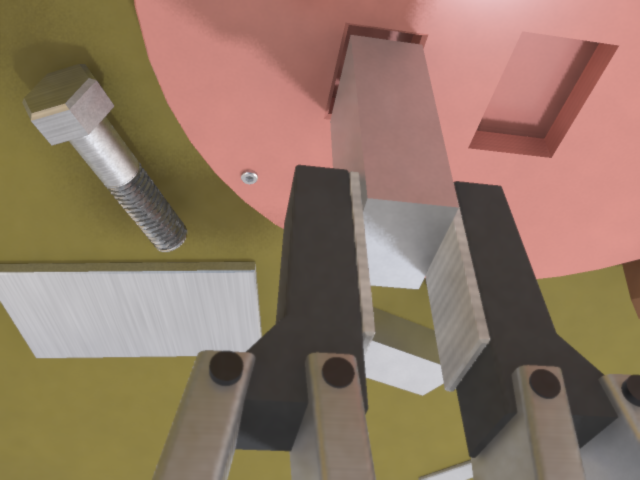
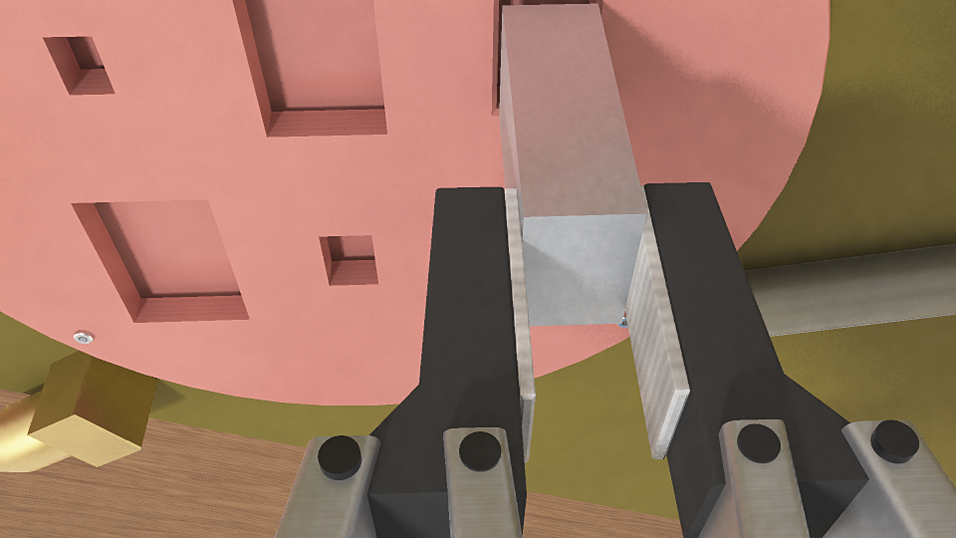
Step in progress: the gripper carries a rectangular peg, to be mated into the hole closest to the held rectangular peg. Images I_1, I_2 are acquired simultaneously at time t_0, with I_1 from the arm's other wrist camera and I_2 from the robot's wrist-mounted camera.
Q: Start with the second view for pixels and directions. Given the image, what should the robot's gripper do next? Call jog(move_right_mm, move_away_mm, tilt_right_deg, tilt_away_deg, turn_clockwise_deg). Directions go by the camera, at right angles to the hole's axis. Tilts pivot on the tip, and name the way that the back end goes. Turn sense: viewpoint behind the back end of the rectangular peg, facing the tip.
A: jog(0.0, 0.0, 0, 0, 0)

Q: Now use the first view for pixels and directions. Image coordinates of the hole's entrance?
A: (373, 79)

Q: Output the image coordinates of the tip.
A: (373, 85)

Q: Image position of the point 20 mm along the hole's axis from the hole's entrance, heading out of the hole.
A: (380, 134)

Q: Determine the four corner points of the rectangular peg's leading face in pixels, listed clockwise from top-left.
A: (350, 34), (422, 44), (394, 129), (330, 121)

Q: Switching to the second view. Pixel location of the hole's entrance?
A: (544, 56)

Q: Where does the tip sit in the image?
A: (545, 64)

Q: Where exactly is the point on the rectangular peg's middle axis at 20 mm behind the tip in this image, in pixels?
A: (556, 138)

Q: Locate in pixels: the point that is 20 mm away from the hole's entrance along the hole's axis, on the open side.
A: (555, 128)

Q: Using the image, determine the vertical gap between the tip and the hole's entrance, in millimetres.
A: 2.3

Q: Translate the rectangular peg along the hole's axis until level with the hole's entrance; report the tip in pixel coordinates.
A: (544, 56)

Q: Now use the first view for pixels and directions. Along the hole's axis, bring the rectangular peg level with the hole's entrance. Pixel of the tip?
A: (373, 79)
